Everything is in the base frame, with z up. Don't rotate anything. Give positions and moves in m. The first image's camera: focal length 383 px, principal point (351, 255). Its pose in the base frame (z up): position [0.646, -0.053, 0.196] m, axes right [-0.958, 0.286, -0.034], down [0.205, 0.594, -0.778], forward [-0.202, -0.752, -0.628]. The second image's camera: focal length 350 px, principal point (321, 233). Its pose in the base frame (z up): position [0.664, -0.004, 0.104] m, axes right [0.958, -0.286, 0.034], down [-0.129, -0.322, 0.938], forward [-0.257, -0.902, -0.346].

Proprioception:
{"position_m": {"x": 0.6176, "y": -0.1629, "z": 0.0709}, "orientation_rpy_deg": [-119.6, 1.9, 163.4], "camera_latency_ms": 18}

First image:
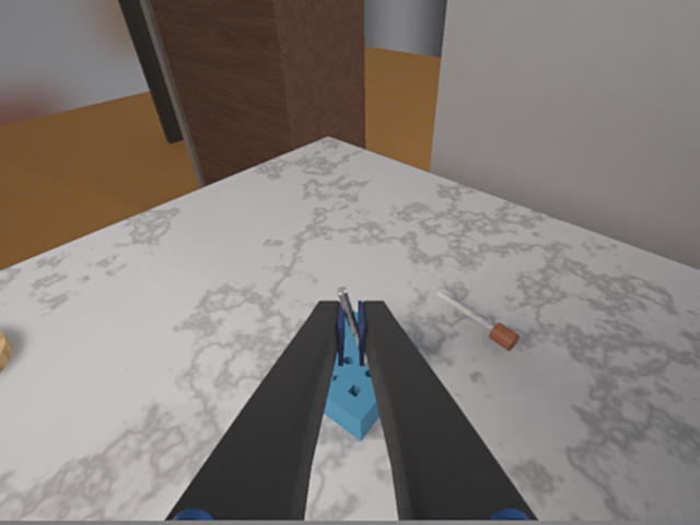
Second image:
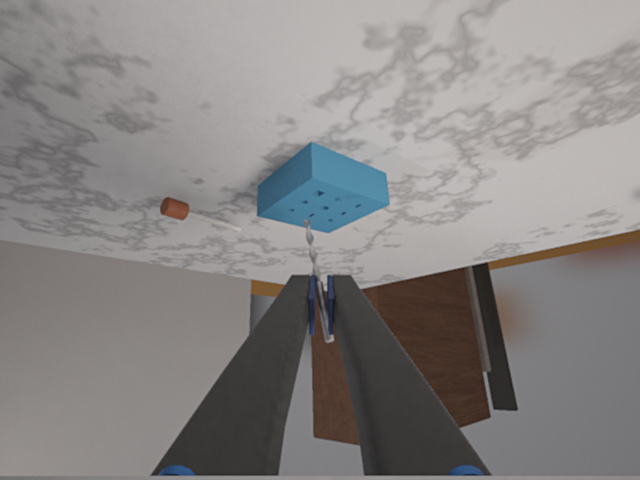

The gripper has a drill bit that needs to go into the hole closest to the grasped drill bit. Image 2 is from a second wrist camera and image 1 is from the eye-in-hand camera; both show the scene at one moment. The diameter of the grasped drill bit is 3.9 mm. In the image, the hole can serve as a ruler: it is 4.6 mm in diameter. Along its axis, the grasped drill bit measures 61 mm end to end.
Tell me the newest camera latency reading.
18 ms
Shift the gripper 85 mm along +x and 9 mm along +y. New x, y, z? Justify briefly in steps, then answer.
Now at {"x": 0.6176, "y": -0.1629, "z": 0.0709}
Move by {"x": 0.0850, "y": 0.0090, "z": 0.0000}
x: 0.6176 + 0.0850 = 0.7026
y: -0.1629 + 0.0090 = -0.1539
z: 0.0709 + 0.0000 = 0.0709
So: {"x": 0.7026, "y": -0.1539, "z": 0.0709}
